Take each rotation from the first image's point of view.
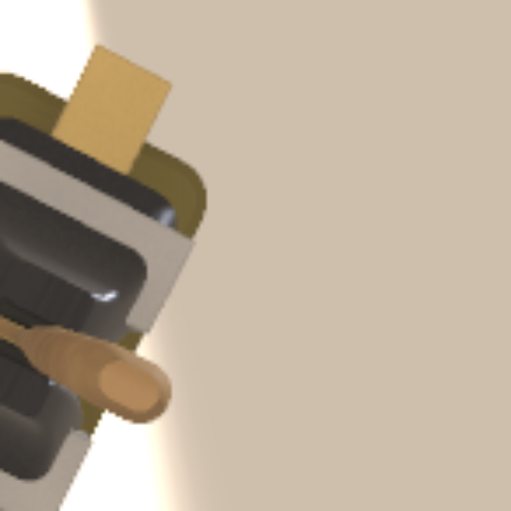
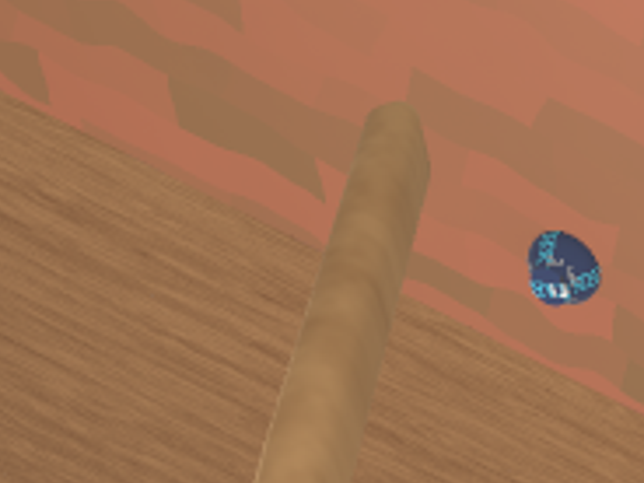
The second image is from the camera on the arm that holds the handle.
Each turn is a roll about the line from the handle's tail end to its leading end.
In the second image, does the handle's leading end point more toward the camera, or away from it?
away
